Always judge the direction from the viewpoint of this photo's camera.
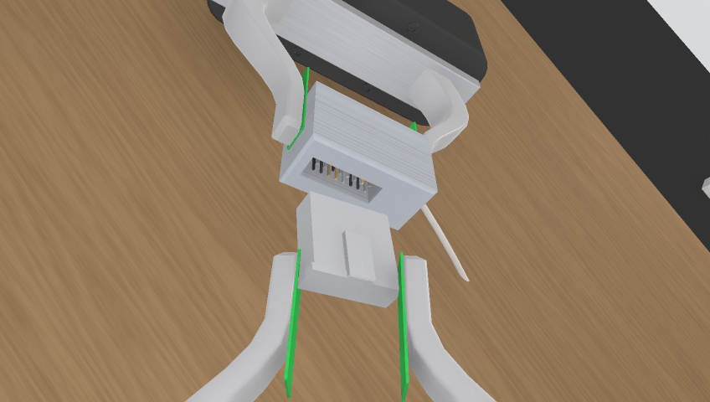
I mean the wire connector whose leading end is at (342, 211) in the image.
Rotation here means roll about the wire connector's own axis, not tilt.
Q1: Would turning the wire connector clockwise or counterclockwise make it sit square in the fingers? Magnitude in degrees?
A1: Counterclockwise, 30°
